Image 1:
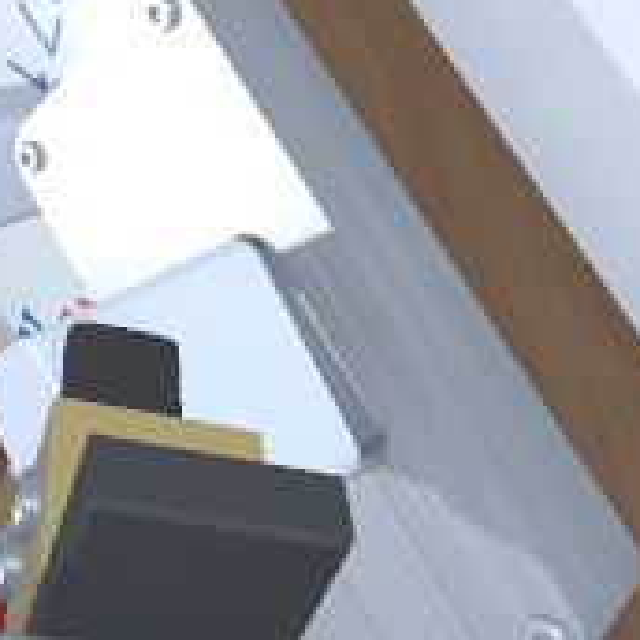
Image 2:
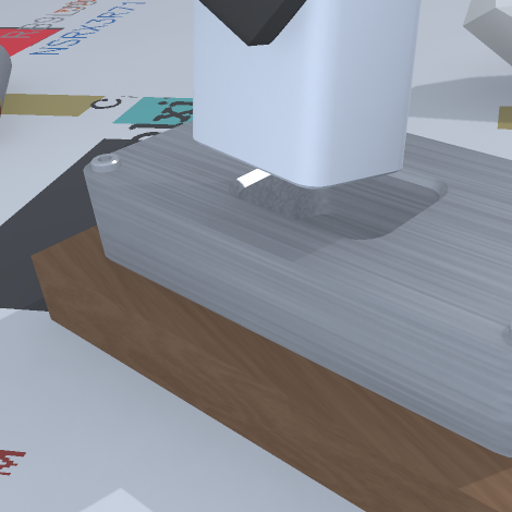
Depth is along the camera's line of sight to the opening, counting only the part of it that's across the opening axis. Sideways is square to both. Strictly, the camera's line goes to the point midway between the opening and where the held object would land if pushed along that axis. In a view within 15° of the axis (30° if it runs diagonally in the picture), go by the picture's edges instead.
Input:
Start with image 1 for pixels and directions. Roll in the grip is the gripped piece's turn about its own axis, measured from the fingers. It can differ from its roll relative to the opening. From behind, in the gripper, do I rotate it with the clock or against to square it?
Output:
against
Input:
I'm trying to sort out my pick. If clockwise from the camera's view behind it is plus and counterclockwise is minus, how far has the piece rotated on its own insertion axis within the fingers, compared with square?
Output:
32°
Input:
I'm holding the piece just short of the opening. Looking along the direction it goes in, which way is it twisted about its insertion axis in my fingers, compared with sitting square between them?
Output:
Clockwise
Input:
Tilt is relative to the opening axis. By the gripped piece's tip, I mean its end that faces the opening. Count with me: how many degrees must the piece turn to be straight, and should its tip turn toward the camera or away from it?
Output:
11 degrees, away from the camera.
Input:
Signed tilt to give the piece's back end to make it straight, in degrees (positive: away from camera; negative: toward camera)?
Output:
-11°
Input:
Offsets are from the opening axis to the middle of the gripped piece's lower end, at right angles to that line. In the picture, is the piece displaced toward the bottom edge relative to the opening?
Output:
No
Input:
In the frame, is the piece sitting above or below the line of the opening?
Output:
Above
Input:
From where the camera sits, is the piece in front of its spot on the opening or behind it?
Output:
in front
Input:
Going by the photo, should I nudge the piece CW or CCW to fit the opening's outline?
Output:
Nudge it 5° CCW.
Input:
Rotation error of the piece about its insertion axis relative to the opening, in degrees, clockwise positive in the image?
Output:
+5
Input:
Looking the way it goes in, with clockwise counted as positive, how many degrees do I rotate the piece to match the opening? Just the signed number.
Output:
-5
